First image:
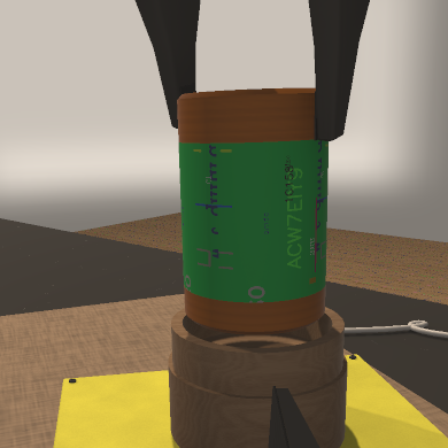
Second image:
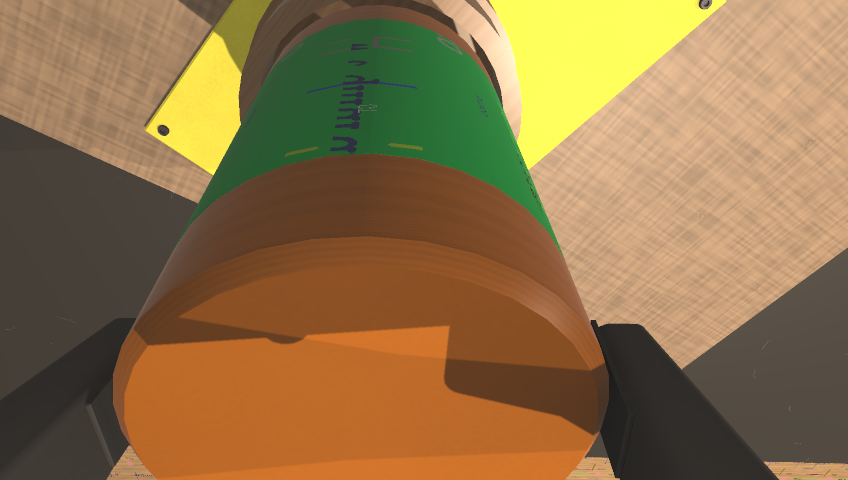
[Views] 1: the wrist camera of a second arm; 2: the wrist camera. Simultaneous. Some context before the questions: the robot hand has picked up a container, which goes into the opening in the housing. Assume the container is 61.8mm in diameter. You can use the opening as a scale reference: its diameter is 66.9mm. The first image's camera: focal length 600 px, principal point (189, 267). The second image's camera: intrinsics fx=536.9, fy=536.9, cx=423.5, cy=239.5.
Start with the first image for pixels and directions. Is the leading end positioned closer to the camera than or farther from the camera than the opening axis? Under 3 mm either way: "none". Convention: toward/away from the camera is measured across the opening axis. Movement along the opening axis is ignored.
none
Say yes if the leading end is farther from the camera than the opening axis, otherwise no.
no
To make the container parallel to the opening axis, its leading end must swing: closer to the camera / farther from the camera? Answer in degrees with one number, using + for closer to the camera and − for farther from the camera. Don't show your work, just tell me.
-0.3
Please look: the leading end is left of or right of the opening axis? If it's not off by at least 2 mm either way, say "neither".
neither
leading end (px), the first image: (254, 312)
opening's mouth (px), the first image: (256, 320)
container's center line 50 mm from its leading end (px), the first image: (253, 200)
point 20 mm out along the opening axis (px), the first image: (256, 277)
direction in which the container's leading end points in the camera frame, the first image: [0.03, 0.97, 0.24]
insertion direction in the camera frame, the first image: [0.03, 0.97, 0.25]
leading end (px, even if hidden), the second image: (381, 125)
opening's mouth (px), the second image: (382, 125)
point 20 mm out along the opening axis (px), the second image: (380, 159)
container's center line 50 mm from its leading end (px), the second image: (377, 235)
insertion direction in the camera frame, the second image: [-0.04, -0.60, 0.80]
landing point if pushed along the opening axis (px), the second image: (382, 119)
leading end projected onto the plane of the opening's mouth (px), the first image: (254, 321)
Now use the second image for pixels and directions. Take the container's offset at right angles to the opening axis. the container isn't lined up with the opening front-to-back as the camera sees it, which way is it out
forward, toward the camera
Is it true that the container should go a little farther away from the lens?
Yes
